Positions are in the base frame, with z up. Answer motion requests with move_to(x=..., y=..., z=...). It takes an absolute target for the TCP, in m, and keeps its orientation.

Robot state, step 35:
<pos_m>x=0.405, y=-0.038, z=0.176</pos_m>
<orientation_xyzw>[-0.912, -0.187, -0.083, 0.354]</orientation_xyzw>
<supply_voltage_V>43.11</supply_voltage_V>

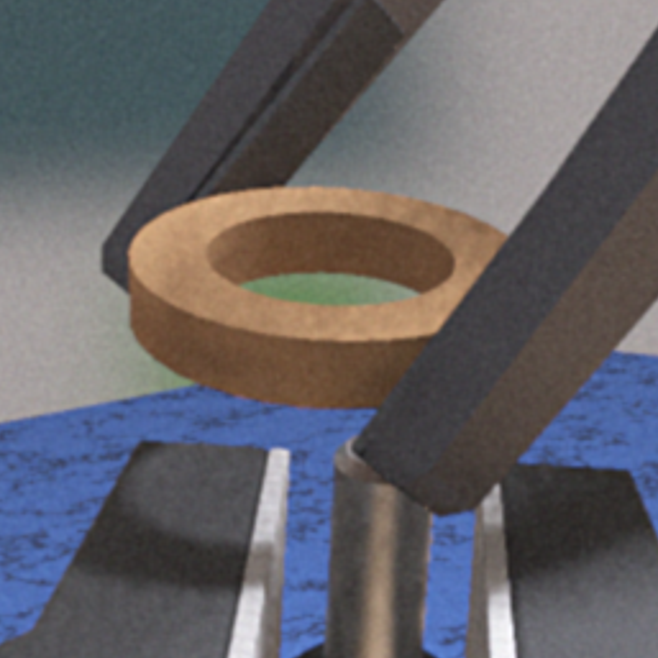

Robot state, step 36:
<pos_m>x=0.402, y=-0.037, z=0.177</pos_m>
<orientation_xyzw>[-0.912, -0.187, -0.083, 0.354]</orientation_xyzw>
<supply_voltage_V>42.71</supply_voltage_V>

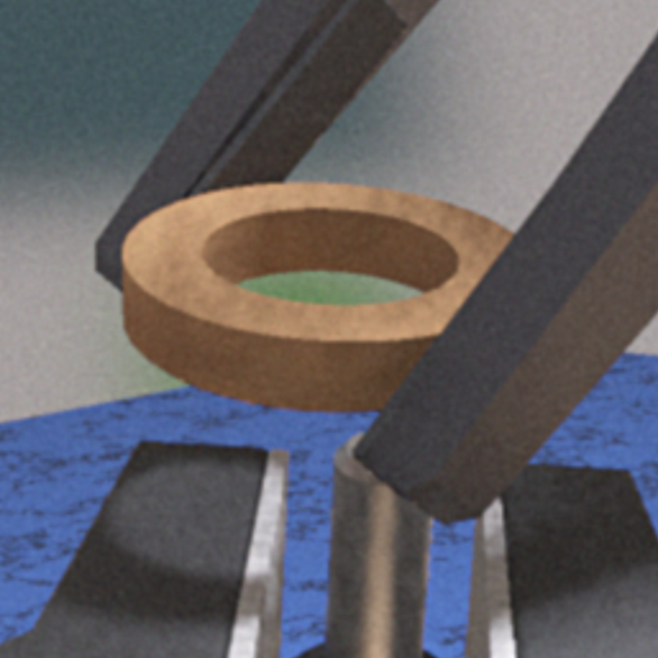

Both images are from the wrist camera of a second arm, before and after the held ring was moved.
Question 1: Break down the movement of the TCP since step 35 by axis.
x=-0.003, y=0.001, z=0.001
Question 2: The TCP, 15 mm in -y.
move_to(x=0.402, y=-0.052, z=0.177)
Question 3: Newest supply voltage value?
42.71 V
